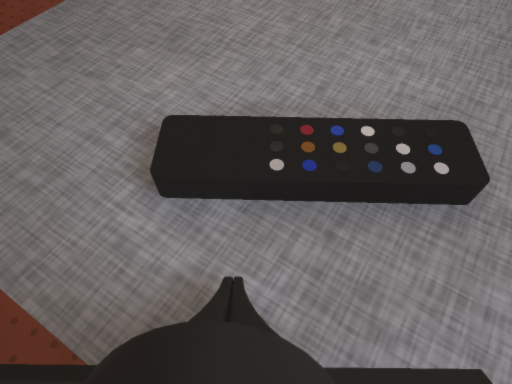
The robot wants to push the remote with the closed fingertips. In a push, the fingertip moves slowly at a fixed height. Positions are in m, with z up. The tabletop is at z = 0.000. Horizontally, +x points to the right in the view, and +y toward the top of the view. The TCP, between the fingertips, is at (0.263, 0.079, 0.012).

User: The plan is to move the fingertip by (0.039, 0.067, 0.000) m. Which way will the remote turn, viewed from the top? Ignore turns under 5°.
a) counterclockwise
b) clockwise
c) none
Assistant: c

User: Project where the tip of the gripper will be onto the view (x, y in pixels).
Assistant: (313, 160)

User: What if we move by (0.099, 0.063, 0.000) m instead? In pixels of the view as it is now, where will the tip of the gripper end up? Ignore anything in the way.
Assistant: (432, 166)
